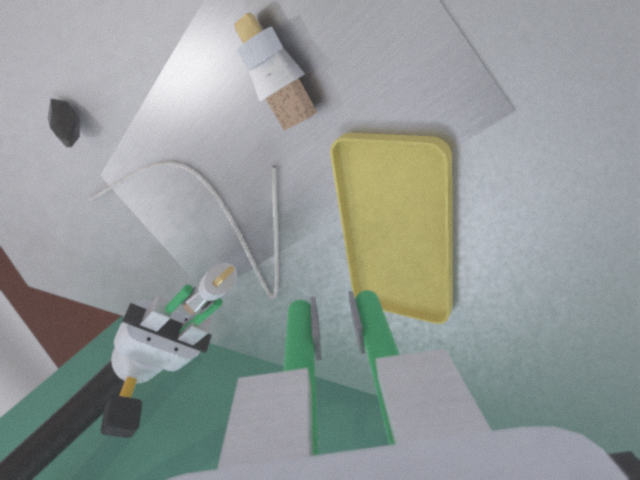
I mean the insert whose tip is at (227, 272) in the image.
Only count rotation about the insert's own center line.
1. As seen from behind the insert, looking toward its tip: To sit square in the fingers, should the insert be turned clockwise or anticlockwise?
Clockwise
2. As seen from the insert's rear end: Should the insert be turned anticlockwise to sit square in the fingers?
No
